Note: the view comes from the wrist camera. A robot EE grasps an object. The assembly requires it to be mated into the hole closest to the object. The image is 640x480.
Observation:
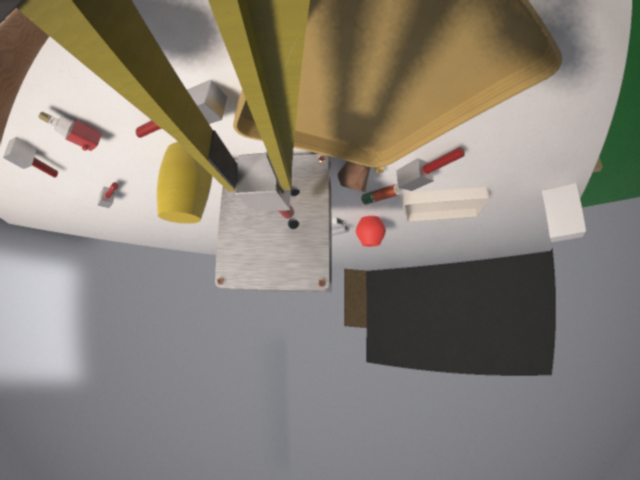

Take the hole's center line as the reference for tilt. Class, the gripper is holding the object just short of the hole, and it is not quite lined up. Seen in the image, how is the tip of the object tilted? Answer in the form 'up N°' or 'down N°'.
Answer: up 3.1°
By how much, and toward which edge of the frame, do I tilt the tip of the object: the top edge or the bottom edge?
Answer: 3.1° toward the bottom edge
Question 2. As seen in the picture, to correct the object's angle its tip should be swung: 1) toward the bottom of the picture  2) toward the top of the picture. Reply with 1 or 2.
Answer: 1
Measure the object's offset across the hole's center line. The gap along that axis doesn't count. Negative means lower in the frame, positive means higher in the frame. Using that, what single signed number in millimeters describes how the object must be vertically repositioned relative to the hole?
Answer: -2.2 mm
